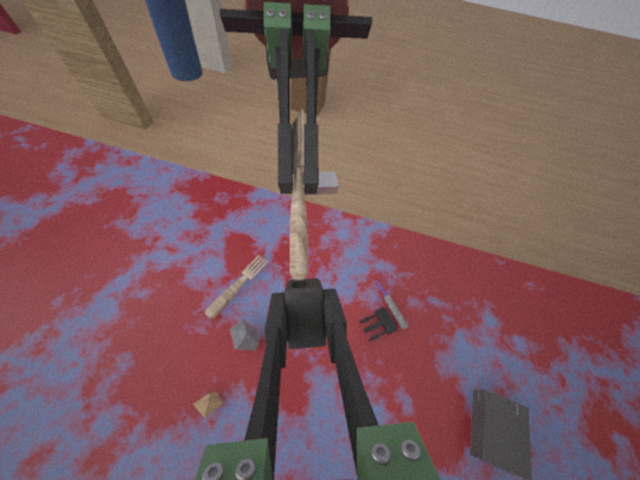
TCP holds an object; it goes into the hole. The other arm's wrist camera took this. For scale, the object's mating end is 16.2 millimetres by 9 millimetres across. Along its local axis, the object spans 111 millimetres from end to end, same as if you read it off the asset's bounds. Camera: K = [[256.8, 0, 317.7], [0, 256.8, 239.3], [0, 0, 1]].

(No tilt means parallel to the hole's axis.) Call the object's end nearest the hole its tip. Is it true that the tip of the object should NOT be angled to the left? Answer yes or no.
yes
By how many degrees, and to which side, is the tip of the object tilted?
3° to the left
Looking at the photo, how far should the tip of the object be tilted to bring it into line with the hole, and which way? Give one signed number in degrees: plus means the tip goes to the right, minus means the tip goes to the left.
3°
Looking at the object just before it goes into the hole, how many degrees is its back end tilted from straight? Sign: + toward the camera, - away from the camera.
-9°
